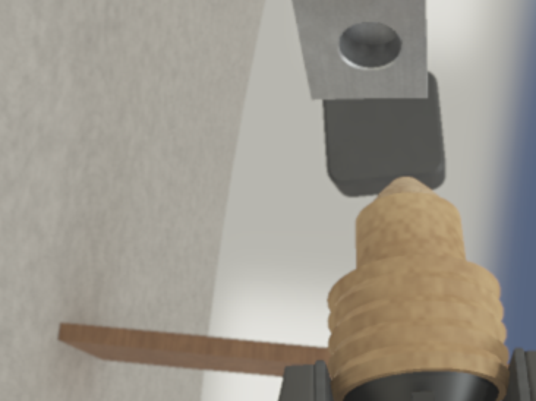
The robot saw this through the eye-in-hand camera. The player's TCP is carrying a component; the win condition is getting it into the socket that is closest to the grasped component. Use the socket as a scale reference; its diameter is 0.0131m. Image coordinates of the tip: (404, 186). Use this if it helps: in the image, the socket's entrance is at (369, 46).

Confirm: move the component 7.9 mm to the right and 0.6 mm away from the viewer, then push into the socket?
No. That move goes the wrong way. Swing the component's back end 5° to the left, pivoting on its tip. Shift the component 7.9 mm to the left and 0.6 mm away from the viewer. Then slide it straight in.
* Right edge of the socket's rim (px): (401, 48)
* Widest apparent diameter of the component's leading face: 30 px
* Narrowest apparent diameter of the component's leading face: 18 px
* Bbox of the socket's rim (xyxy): [338, 23, 401, 69]
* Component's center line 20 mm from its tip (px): (412, 285)
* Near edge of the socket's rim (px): (370, 23)
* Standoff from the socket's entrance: 37.9 mm
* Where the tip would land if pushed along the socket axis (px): (407, 46)
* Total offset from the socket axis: 7.9 mm
